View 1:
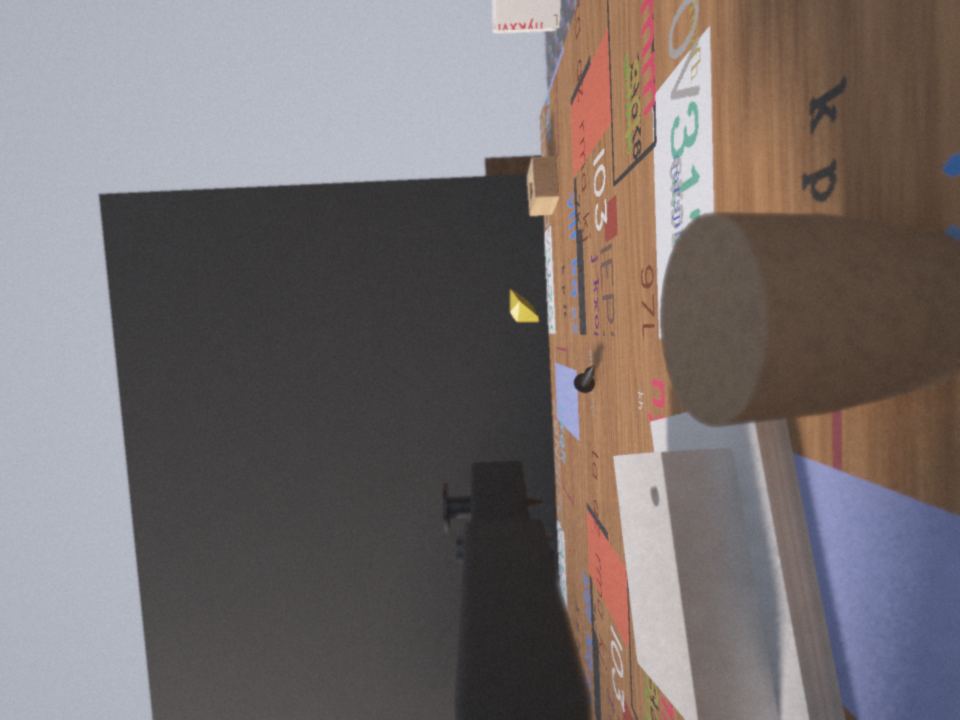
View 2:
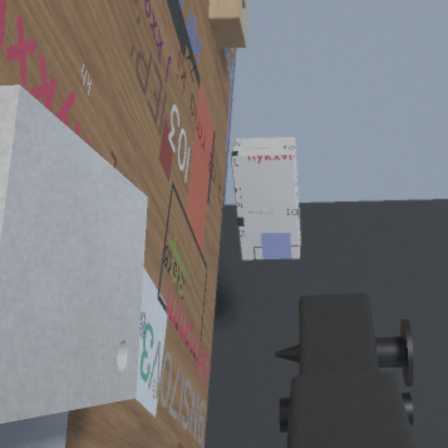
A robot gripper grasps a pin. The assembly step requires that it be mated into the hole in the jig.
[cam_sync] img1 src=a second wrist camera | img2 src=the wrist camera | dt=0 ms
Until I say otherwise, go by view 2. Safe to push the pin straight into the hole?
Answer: Yes. It's lined up and straight, so slide it straight in.
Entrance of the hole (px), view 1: [654, 494]
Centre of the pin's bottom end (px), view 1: [542, 502]
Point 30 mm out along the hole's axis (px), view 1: [543, 501]
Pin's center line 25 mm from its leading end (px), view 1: [449, 507]
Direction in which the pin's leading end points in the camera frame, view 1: [1.00, -0.05, 0.02]
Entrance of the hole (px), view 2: [122, 356]
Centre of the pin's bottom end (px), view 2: [275, 354]
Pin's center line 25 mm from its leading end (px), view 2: [402, 351]
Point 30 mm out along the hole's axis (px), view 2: [273, 353]
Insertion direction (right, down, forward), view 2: [-1.00, 0.03, 0.03]
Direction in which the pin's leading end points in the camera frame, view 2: [-1.00, 0.03, 0.02]
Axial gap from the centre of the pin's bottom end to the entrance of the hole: 30 mm
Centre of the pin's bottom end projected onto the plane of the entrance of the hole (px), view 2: [122, 357]
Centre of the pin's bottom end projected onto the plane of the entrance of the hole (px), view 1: [655, 495]
